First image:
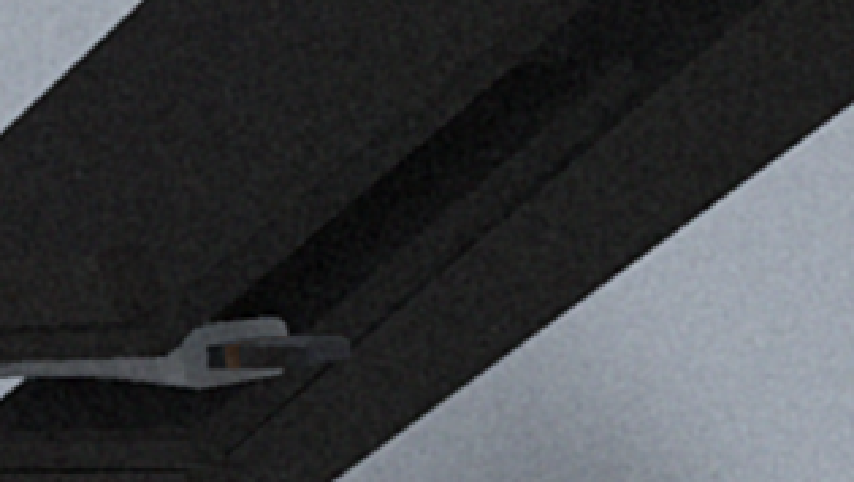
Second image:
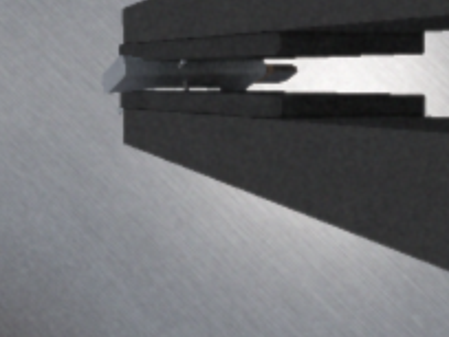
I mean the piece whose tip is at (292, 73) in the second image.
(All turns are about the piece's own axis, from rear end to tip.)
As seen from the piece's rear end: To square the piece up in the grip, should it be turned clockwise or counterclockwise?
Clockwise

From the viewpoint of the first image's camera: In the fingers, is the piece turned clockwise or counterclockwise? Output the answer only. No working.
Clockwise

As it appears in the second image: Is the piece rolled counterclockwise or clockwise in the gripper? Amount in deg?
Counterclockwise, 23 degrees

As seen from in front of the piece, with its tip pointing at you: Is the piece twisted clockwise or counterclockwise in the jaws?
Clockwise
